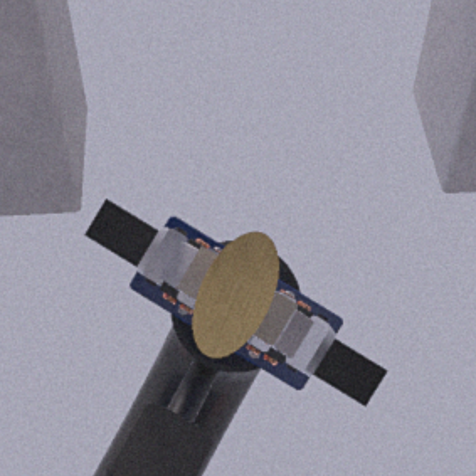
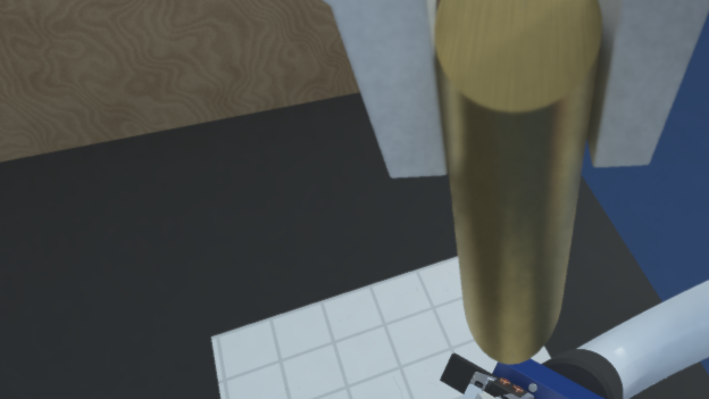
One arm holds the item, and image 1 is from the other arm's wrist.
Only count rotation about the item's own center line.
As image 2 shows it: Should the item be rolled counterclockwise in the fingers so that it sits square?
yes

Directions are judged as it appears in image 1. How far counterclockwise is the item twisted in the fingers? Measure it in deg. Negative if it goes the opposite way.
6.5

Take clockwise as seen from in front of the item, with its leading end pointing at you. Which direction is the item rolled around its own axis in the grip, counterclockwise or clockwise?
counterclockwise

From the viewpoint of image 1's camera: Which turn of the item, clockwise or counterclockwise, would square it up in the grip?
clockwise
